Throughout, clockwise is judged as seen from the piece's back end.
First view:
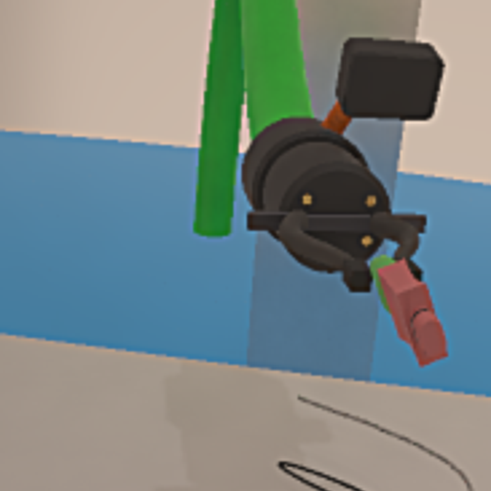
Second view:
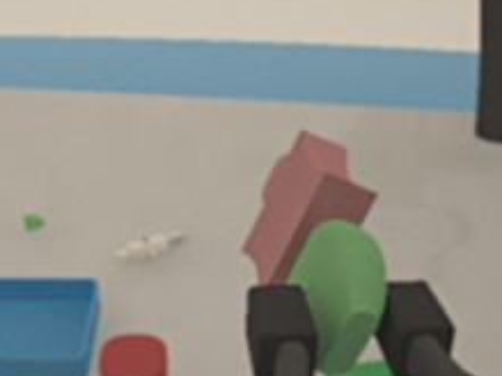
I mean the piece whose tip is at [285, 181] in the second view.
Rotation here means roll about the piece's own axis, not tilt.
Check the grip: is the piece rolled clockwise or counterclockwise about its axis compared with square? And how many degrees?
clockwise, 23°
